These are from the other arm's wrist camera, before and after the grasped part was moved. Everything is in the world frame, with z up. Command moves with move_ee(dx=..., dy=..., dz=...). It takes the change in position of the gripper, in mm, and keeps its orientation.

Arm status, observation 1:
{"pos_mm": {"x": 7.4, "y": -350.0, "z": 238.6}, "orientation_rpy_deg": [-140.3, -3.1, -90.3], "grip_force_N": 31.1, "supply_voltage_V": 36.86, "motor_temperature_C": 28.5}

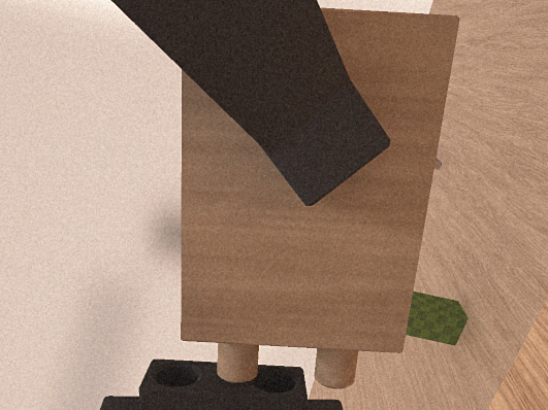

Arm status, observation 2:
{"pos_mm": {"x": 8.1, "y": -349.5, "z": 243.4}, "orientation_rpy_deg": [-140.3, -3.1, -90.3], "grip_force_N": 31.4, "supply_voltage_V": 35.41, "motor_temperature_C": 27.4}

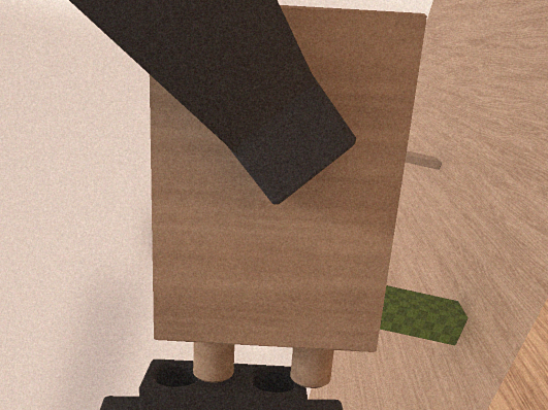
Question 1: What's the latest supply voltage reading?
35.41 V
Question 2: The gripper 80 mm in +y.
move_ee(dx=0.0, dy=80.0, dz=0.0)
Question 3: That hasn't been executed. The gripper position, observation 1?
{"x": 7.4, "y": -350.0, "z": 238.6}
